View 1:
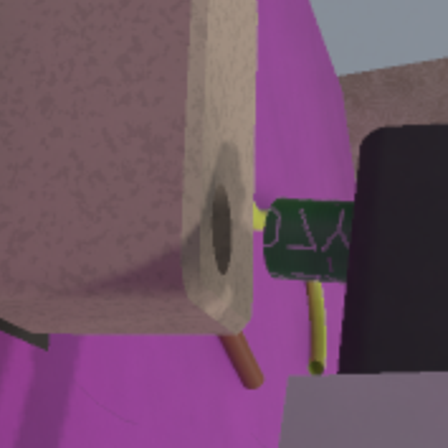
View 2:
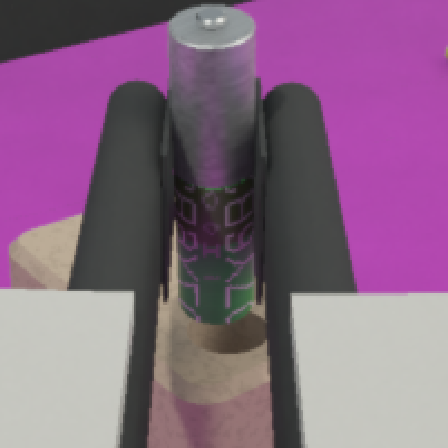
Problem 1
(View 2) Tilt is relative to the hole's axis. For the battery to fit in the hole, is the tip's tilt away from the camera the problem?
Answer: Yes

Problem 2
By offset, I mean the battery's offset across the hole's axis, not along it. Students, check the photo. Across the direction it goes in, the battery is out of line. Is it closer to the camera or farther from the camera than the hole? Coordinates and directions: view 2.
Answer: Closer

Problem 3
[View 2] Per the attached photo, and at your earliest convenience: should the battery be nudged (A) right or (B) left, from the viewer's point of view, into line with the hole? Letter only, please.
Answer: A

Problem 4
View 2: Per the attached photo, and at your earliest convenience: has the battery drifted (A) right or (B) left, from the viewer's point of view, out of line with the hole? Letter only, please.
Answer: B
